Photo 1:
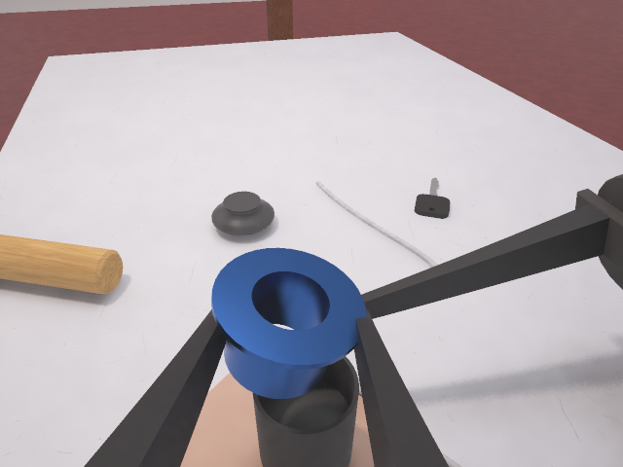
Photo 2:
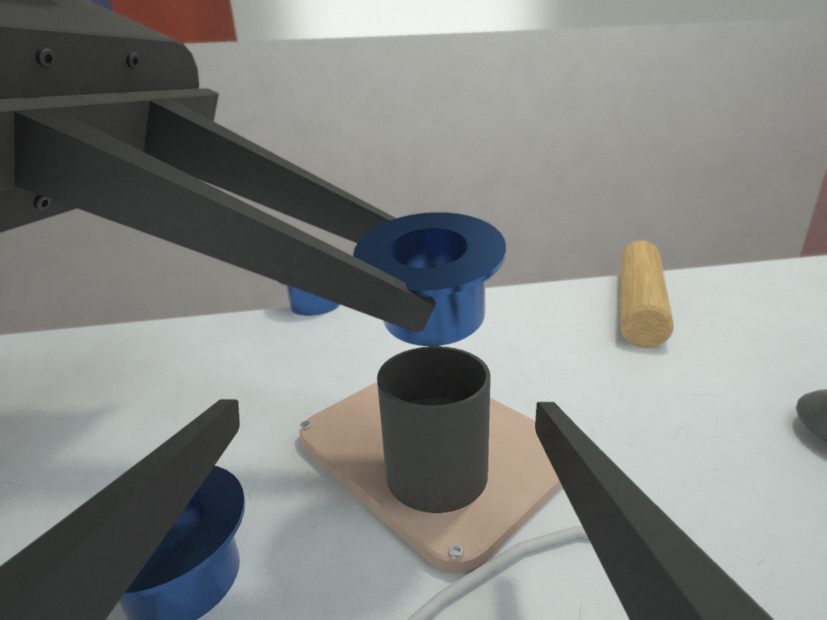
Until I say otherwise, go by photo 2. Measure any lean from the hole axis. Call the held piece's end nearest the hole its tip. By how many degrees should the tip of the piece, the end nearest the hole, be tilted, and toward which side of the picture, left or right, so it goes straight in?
2° to the left

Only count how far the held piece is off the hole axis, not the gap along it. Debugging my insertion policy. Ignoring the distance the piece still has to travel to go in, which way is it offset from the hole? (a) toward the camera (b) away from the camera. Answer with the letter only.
b

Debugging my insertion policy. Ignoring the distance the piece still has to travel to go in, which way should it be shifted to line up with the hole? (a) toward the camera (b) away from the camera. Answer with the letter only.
a

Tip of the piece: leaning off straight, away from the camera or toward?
Away

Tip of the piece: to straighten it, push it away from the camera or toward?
Toward

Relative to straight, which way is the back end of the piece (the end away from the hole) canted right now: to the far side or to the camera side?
Camera side

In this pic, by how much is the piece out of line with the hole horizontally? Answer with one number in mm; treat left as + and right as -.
-0.7 mm

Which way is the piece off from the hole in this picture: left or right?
right
